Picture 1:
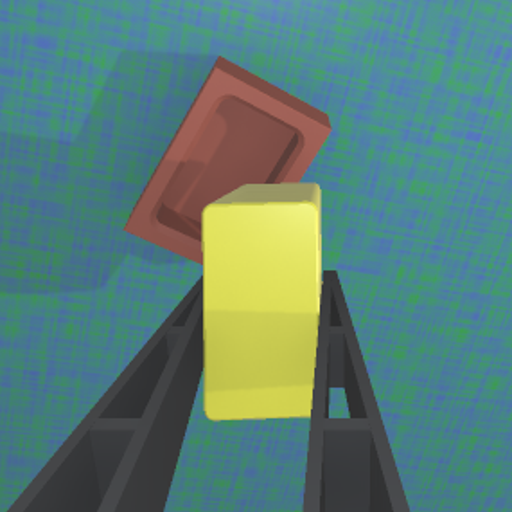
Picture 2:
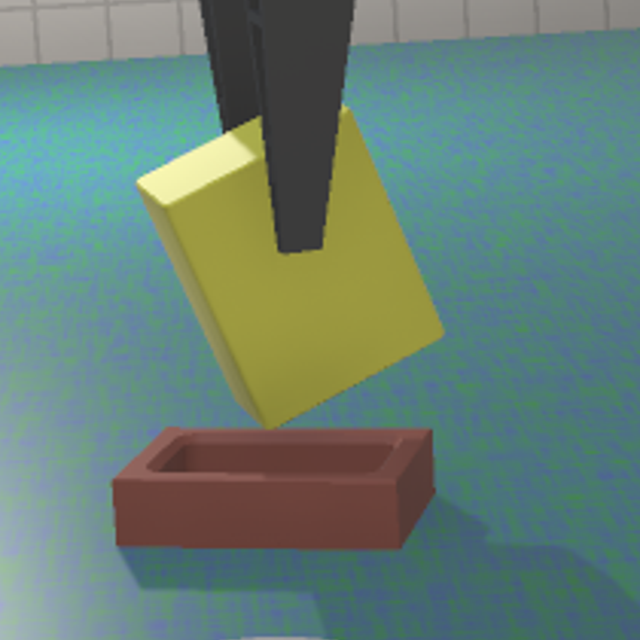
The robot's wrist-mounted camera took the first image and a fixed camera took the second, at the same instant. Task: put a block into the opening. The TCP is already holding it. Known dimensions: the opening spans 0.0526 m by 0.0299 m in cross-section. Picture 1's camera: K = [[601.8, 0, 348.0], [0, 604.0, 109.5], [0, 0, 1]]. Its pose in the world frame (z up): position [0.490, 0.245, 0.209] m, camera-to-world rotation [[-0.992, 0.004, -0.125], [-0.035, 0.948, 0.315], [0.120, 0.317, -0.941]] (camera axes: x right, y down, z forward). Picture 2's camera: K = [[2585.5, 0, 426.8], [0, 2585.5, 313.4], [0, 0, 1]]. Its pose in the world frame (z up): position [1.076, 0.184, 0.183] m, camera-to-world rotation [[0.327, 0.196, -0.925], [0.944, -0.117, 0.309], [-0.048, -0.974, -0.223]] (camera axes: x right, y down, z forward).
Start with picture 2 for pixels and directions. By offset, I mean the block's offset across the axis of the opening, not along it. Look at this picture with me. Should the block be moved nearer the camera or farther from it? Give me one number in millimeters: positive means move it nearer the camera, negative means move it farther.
+23.8 mm
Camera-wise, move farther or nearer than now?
Nearer
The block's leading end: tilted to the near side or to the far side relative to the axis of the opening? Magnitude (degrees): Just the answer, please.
far side, 11 degrees
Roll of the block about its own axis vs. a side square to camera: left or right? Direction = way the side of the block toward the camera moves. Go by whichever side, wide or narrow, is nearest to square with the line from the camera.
right
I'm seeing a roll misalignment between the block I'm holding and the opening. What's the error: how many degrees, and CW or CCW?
31° CCW
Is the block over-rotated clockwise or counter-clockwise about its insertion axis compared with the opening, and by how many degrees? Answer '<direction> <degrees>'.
counter-clockwise 31
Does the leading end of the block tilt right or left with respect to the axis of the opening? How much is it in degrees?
right, 19 degrees
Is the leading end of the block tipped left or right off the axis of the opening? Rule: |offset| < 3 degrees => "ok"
right
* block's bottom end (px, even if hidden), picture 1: (281, 257)
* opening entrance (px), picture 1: (226, 180)
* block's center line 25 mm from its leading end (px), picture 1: (274, 274)
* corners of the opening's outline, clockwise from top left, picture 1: (224, 96), (302, 137), (228, 257), (151, 222)
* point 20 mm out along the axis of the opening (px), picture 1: (222, 208)
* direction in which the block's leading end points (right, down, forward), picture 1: [-0.04, 0.05, 1.00]
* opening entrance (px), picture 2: (275, 452)
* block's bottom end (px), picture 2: (339, 368)
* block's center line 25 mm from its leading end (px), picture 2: (301, 281)
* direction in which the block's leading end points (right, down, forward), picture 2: [0.36, 0.84, 0.40]
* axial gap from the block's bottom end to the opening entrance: 13.7 mm
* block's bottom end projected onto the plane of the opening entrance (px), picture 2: (343, 422)
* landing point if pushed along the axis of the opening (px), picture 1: (280, 236)
